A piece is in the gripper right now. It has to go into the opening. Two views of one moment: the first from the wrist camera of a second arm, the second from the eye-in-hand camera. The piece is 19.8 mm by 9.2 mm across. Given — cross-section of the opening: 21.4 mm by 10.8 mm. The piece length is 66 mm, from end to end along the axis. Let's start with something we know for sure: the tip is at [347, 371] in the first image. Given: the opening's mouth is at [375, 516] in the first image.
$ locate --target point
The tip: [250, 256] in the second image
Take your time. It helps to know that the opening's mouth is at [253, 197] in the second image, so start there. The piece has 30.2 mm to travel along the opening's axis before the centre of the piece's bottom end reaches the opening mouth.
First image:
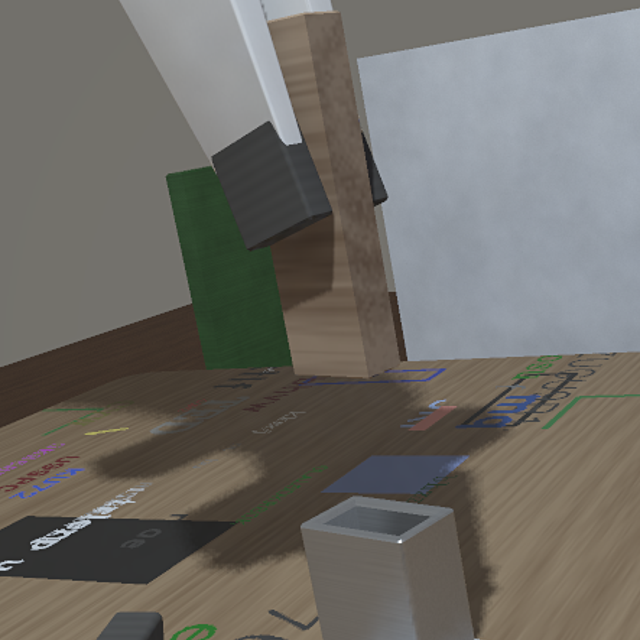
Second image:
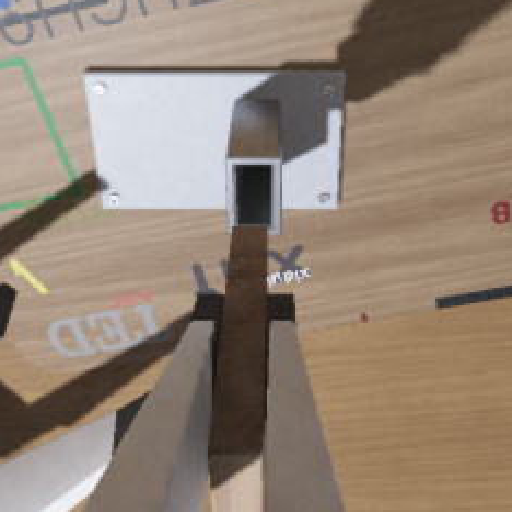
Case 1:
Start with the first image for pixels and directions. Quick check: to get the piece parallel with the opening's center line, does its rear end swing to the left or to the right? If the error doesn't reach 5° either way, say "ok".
ok
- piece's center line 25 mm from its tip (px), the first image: [324, 244]
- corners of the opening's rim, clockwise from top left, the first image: [319, 521], [355, 501], [433, 512], [398, 533]
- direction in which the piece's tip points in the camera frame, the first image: [0.15, 0.96, 0.23]
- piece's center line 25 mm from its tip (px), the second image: [246, 323]
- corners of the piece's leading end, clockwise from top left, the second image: [232, 225], [268, 225], [268, 286], [234, 286]
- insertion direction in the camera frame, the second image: [0.00, -0.46, 0.89]
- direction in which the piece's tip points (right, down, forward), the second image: [0.00, -0.46, 0.89]
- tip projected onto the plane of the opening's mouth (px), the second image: [254, 195]
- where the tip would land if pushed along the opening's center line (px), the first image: [373, 515]
